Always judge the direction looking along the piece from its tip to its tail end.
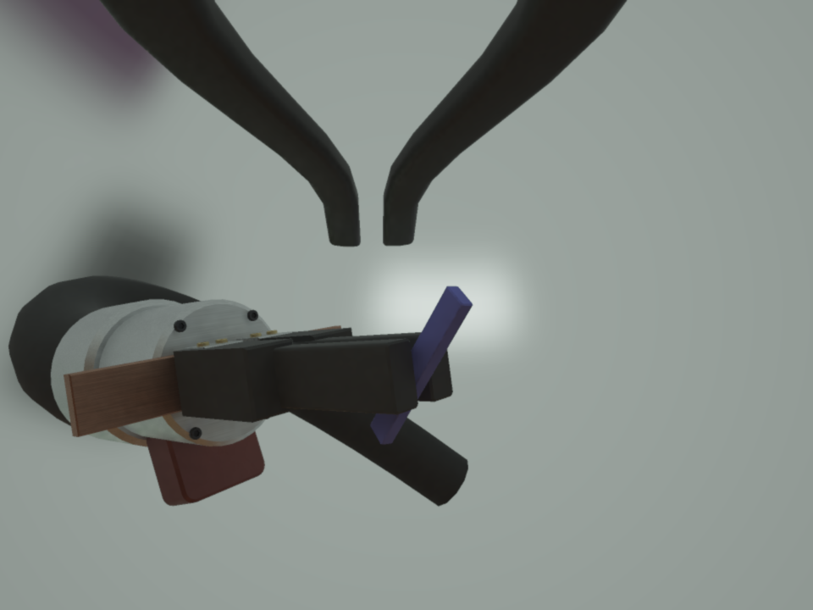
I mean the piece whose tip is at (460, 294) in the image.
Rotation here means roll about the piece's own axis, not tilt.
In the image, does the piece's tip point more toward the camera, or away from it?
toward
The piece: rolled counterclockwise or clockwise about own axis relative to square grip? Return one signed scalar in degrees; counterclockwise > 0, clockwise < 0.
-12
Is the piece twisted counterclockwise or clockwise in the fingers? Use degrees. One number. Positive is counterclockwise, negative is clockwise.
-12
